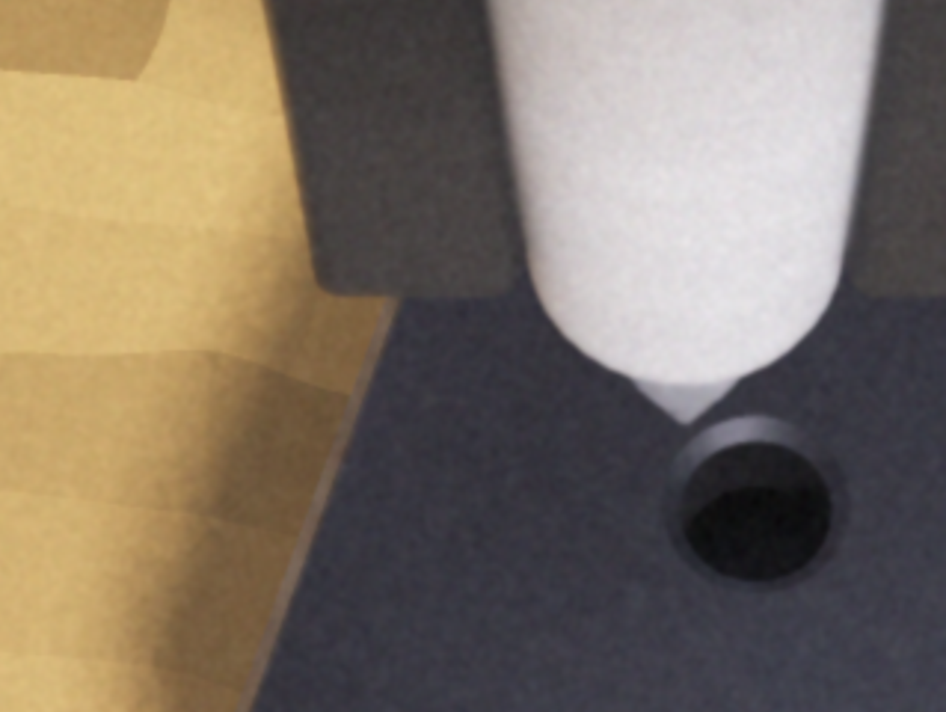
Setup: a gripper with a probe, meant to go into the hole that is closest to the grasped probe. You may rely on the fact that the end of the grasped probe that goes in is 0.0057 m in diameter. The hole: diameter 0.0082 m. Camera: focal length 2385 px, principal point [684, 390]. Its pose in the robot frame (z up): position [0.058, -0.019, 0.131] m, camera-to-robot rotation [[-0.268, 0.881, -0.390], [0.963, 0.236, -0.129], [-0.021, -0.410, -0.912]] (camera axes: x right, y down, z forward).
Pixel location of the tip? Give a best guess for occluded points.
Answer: [684, 415]

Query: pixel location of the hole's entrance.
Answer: [756, 503]

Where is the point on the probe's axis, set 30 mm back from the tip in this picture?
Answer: [684, 141]

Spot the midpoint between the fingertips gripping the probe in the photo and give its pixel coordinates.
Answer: [684, 227]

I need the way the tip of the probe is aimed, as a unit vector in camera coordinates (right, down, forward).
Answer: [0.00, 0.37, 0.93]

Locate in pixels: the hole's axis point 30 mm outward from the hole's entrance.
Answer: [760, 242]

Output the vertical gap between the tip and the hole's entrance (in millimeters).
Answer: 9 mm

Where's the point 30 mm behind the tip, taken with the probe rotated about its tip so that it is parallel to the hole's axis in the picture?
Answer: [668, 108]

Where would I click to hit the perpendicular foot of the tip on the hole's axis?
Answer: [757, 440]

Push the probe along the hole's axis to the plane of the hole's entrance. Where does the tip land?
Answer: [688, 479]

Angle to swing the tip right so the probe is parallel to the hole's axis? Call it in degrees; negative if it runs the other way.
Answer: 1

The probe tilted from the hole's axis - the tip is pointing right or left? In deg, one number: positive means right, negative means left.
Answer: -1

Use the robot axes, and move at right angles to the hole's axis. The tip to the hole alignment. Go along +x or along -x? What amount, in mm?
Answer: 0 mm

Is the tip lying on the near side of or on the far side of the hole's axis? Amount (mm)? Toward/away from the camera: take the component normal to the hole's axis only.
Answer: far side, 1 mm

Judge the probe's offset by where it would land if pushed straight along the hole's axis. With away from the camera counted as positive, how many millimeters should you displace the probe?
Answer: -1 mm

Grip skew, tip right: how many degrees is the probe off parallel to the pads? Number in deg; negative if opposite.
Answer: 0

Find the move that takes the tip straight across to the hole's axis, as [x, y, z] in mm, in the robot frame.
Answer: [0.4, 3.9, 0.0]

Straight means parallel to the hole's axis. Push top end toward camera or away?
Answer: away

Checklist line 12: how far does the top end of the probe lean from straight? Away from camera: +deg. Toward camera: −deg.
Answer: -3°

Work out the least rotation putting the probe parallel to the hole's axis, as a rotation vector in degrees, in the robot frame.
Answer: [2, -2, 0]

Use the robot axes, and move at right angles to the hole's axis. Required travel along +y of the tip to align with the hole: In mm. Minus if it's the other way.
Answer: 4
